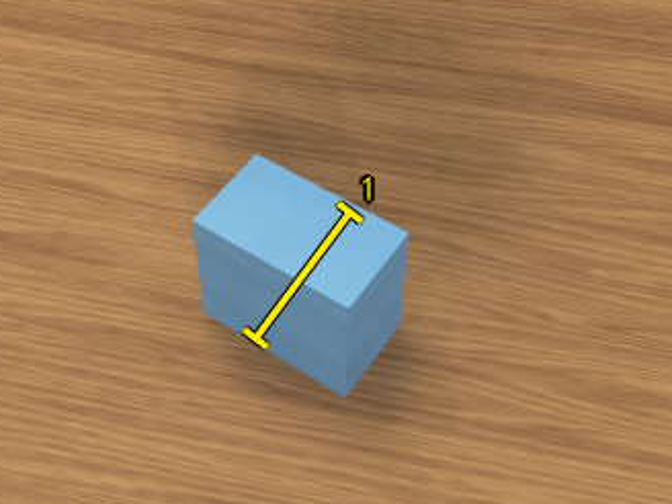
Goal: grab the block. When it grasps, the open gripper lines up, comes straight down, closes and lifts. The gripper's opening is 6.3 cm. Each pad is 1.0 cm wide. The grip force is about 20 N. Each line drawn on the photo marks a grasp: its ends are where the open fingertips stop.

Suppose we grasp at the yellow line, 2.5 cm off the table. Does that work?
Yes
